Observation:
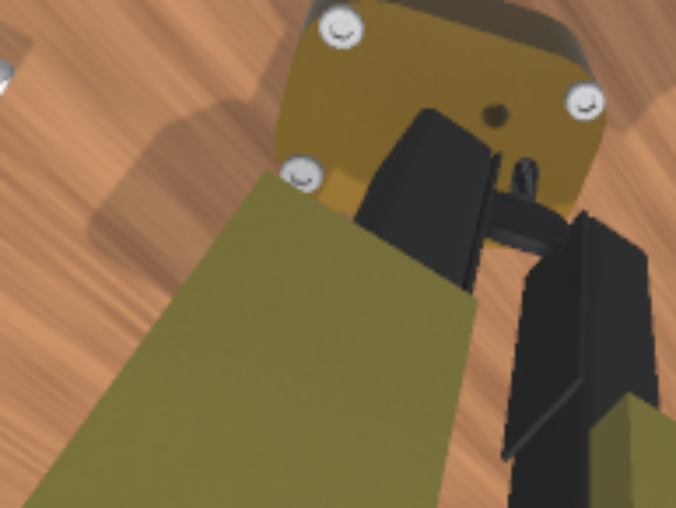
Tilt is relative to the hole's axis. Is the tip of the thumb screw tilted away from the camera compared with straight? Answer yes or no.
yes
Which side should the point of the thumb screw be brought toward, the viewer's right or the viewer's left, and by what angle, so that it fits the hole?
The viewer's left, 9°
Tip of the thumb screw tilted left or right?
Right
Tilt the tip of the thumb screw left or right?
Left
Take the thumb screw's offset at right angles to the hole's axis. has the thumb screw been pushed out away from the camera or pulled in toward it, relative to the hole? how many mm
pushed out away from the camera, 4.3 mm
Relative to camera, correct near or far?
Near
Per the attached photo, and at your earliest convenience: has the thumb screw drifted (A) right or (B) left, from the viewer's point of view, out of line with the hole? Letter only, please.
A
